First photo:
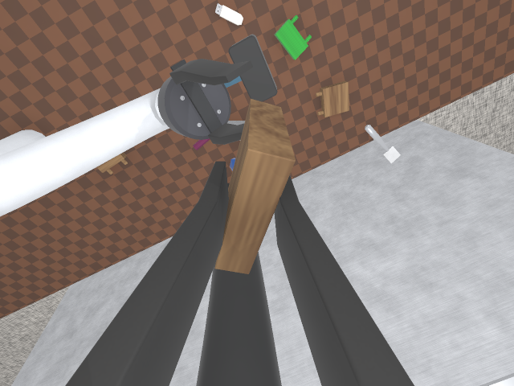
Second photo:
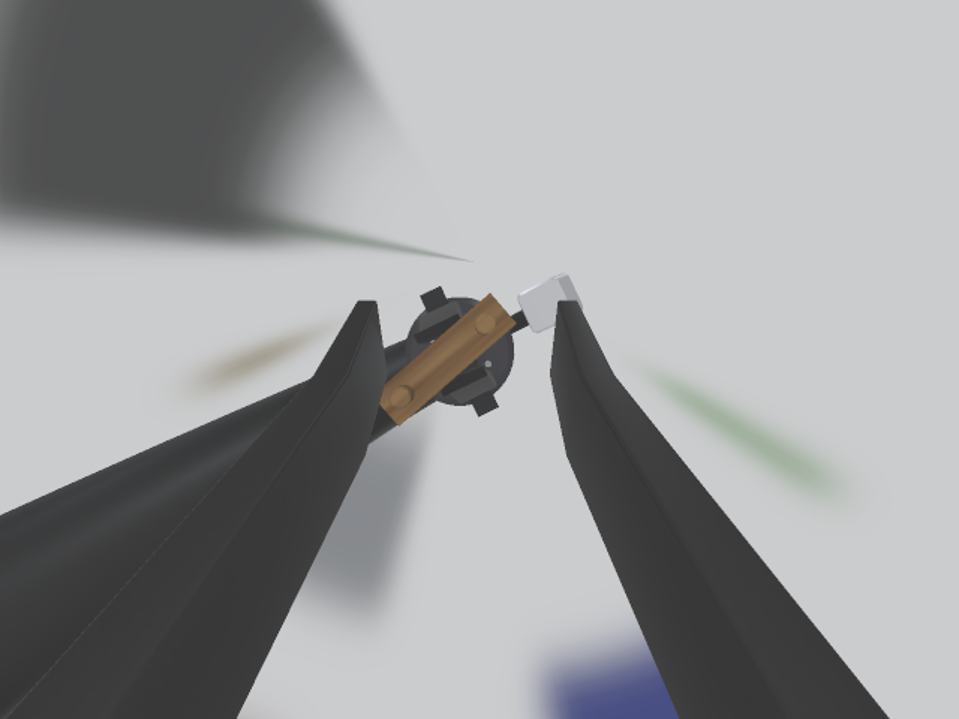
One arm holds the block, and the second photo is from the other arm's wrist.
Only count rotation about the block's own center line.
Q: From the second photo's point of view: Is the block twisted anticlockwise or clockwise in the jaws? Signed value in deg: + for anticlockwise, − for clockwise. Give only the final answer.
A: 15

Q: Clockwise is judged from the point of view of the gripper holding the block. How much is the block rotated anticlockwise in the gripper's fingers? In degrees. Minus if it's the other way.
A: -15

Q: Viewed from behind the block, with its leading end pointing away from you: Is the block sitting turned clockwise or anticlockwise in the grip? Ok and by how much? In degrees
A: clockwise, 15°

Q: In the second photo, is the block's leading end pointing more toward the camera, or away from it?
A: toward
